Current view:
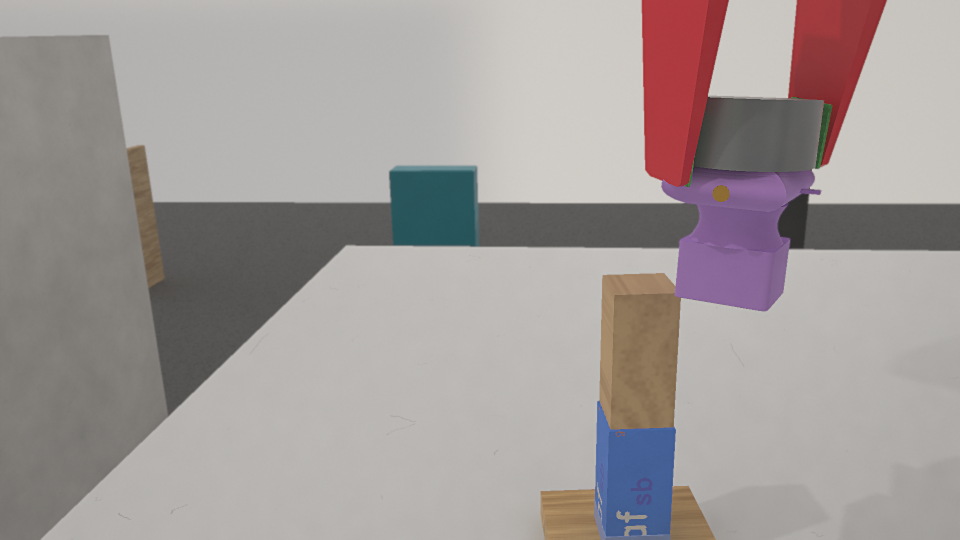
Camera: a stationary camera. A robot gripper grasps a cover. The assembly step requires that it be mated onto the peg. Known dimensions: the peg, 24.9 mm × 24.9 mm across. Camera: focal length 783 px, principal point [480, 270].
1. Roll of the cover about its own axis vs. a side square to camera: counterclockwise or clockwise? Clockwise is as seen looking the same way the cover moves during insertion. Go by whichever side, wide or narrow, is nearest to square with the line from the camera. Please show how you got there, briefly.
Across its bottom, its midline runs from [685, 287] to [776, 301]
Square to the camera, that would run from [684, 289] to [776, 299]
So it's rolled about 12° clockwise
Final answer: clockwise
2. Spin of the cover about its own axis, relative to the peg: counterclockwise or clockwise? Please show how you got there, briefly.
Across its bottom, its midline runs from [685, 287] to [776, 301]
Matched to the peg, that would run from [685, 293] to [773, 295]
So it's rolled about 32° clockwise
Final answer: clockwise
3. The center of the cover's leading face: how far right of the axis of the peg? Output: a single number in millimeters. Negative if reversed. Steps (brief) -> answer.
Bottom at [729, 294], peg at [640, 283]
Gap along the axis ≈ 3.2 mm
Pushed straight on, it lands at [729, 302]
Its miss has a component of 89.7 px right
Scale that way ≈ 2.79 px/mm
Offset = 89.7 / 2.79 = 32.2 mm
Final answer: +32.2
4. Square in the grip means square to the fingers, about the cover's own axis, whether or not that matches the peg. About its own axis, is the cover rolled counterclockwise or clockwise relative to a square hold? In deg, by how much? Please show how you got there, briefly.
Across its bottom, its midline runs from [685, 287] to [776, 301]
Square in the fingers, that would run from [698, 283] to [764, 306]
So it's rolled about 32° counterclockwise
Final answer: counterclockwise, 32°
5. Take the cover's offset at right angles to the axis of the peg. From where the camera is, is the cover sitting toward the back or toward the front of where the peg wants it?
front
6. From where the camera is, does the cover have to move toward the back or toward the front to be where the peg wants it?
back
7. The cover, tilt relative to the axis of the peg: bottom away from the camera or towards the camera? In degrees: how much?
towards, 4°
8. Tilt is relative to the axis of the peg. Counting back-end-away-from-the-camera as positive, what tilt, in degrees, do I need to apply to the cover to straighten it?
-4 degrees
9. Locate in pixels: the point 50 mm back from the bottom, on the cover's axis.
[745, 152]
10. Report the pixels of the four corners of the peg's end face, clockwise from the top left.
[602, 274], [664, 273], [681, 293], [614, 295]
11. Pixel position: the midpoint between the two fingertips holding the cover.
[738, 171]
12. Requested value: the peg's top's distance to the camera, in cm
30.8 cm
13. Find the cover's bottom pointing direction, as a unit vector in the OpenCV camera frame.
[-0.03, 0.97, 0.24]
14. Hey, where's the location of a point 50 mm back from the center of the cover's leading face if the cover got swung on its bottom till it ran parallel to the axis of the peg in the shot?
[740, 153]
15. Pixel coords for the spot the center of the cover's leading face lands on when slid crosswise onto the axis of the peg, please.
[640, 275]
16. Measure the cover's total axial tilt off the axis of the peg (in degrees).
5°
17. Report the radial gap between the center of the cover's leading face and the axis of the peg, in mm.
36.0 mm
